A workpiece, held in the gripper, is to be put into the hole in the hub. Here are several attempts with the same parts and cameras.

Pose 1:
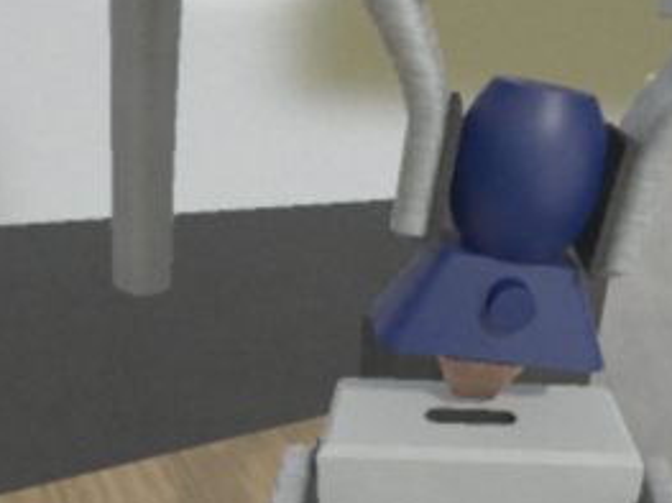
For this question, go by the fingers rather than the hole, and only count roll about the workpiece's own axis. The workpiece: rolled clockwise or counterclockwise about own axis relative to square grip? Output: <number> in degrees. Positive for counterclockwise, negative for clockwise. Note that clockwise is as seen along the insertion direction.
7
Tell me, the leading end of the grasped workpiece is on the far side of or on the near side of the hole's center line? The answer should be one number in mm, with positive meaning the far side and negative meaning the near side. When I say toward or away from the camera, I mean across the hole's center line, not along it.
3.3
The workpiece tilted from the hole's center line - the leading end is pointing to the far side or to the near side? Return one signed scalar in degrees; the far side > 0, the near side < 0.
1

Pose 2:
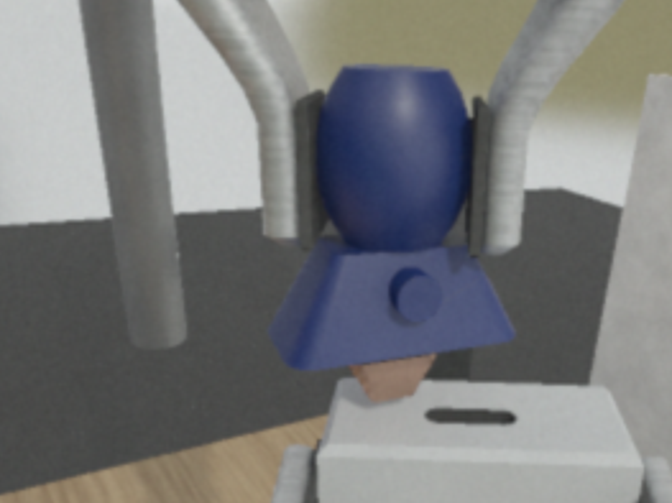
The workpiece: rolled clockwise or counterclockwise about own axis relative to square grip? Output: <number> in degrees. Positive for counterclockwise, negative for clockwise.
24
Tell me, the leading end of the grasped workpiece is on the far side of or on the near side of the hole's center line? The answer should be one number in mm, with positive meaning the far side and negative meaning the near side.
-0.3
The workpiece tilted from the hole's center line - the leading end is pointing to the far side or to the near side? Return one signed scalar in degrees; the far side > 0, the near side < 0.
0
